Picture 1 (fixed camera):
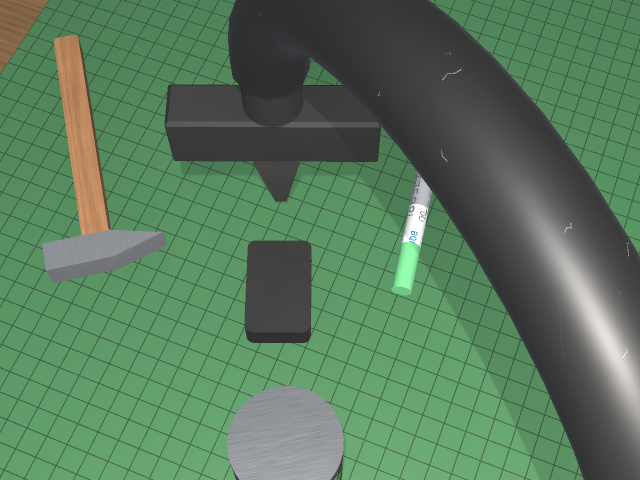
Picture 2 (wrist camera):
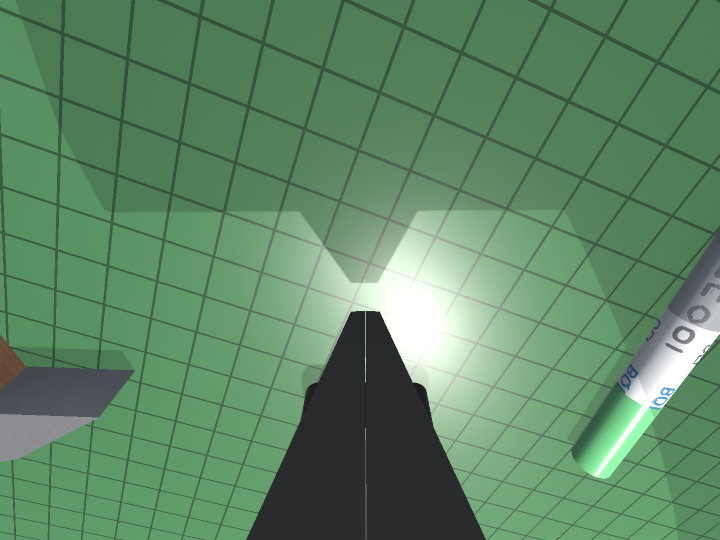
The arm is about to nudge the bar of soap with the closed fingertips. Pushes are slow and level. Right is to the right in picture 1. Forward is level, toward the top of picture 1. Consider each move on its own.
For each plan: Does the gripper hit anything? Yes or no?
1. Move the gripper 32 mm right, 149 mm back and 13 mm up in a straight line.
Yes
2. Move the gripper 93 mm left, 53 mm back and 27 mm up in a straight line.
No
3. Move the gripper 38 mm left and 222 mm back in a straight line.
Yes
